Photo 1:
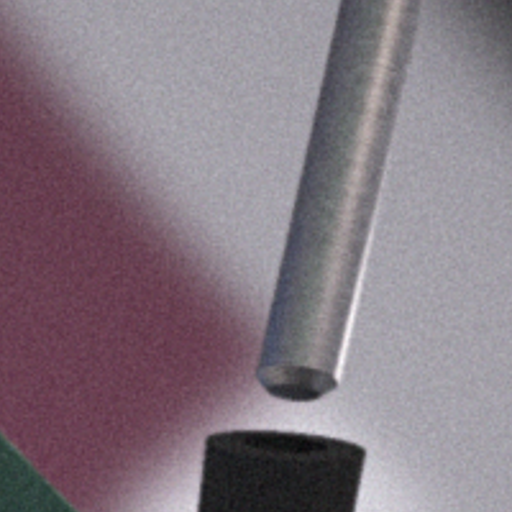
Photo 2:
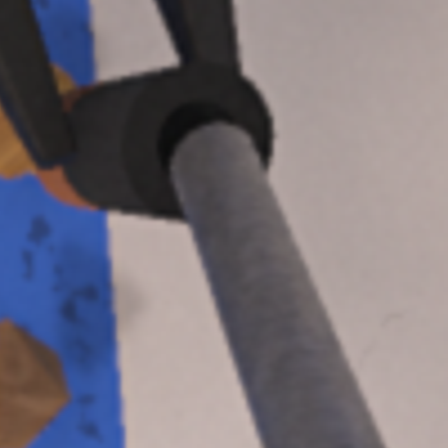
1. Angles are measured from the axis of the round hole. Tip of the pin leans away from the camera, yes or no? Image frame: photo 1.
No
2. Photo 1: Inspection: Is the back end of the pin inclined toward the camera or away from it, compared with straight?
The back end is inclined 25.5° away from the camera.
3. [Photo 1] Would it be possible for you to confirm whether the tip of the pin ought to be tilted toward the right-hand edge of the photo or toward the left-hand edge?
It ought to be tilted toward the right-hand edge.
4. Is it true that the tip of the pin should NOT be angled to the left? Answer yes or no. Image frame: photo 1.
yes
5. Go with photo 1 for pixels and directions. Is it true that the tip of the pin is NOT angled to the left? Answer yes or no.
no
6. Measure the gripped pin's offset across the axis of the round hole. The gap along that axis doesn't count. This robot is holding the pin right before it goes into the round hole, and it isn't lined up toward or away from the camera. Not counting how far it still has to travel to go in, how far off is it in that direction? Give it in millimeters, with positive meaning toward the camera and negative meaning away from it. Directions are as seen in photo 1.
-1.5 mm
